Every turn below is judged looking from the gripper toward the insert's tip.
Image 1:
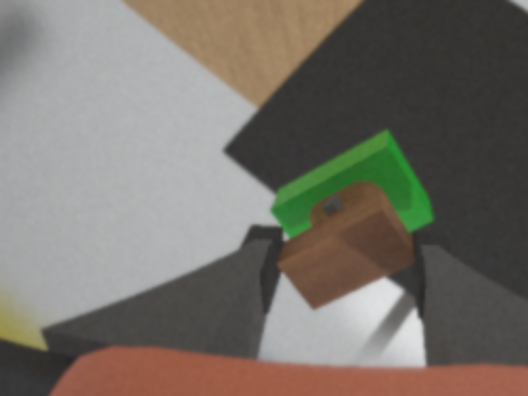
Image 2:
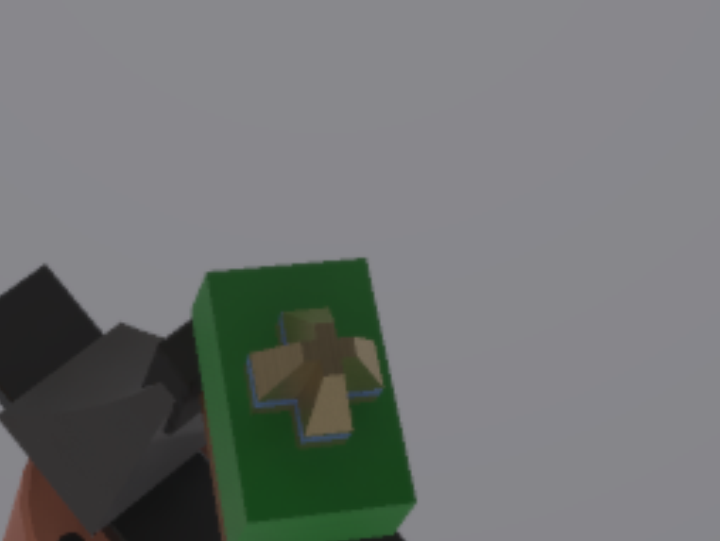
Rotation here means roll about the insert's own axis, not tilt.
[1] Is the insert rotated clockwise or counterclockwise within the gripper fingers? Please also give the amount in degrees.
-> Counterclockwise, 32°
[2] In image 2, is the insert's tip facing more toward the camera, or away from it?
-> Toward
